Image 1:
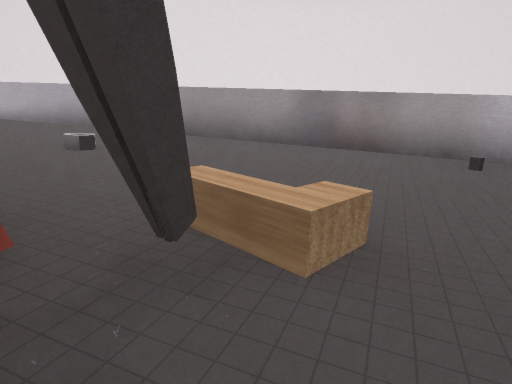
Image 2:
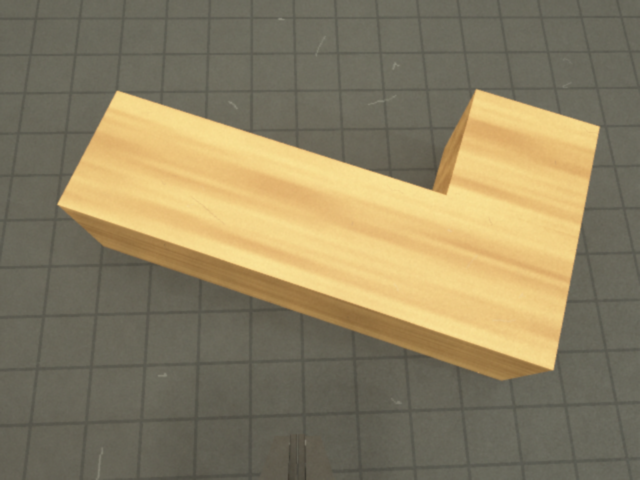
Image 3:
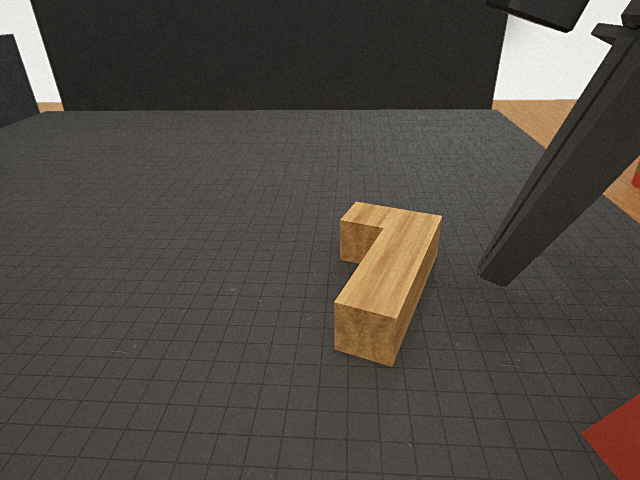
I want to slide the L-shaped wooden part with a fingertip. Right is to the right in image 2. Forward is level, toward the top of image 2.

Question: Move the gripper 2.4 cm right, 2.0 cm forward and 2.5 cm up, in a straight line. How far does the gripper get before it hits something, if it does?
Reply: All the way
